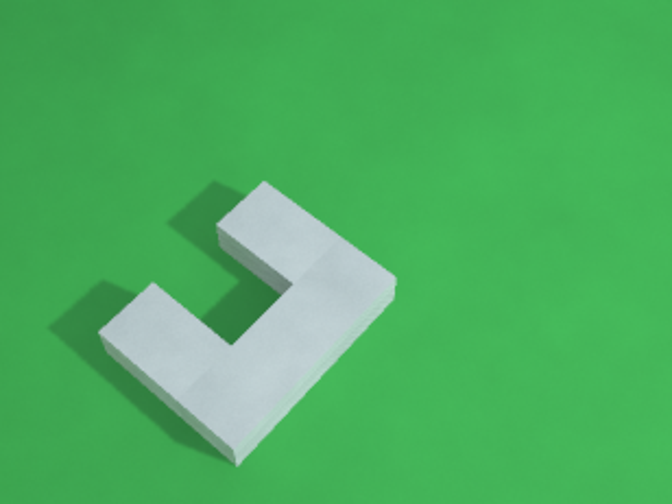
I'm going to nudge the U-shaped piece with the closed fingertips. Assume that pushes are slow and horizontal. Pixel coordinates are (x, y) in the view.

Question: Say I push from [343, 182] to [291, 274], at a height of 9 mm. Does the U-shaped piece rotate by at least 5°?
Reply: No.

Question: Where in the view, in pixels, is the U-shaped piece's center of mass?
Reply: [259, 321]
